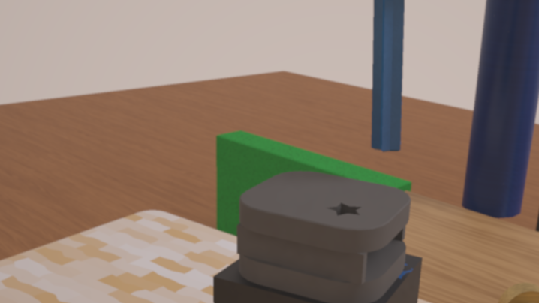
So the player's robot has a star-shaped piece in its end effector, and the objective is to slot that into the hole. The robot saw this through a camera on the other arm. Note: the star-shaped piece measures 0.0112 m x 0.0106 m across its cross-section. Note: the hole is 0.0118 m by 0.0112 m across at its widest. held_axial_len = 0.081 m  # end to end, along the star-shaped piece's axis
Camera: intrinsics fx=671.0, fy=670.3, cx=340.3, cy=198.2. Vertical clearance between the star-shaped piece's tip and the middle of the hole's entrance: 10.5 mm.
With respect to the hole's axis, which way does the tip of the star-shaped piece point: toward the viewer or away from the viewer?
Toward
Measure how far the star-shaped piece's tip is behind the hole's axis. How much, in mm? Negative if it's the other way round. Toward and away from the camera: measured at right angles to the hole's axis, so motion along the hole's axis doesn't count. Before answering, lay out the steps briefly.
Tip at [387, 149], hole at [345, 209]
Gap along the axis ≈ 10.5 mm
Pushed straight in, it lands at [385, 177]
Its miss has a component of 35.0 px away from the viewer
Scale that way ≈ 0.96 px/mm
Offset = 35.0 / 0.96 = 36.5 mm
So: +36.5
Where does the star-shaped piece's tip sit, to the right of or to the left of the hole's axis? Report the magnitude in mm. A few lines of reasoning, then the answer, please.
Tip at [387, 149], hole at [345, 209]
Gap along the axis ≈ 10.5 mm
Pushed straight in, it lands at [385, 177]
Its miss has a component of 37.1 px to the right
Scale that way ≈ 2.91 px/mm
Offset = 37.1 / 2.91 = 12.7 mm
So: 12.7 mm right
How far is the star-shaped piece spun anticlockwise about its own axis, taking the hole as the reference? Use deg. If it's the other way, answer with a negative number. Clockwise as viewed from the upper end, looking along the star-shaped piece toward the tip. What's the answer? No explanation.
0
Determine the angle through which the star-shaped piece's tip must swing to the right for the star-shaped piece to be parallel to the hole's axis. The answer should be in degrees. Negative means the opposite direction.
-3
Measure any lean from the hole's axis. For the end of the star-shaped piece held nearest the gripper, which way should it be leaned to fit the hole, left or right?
right
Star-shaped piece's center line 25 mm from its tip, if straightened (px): [393, 81]
